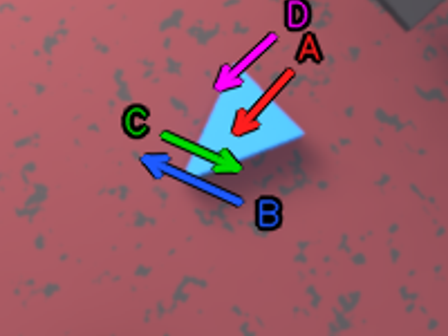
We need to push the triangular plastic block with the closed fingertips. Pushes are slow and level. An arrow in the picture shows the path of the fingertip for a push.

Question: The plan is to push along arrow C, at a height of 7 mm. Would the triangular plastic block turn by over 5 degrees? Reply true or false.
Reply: true
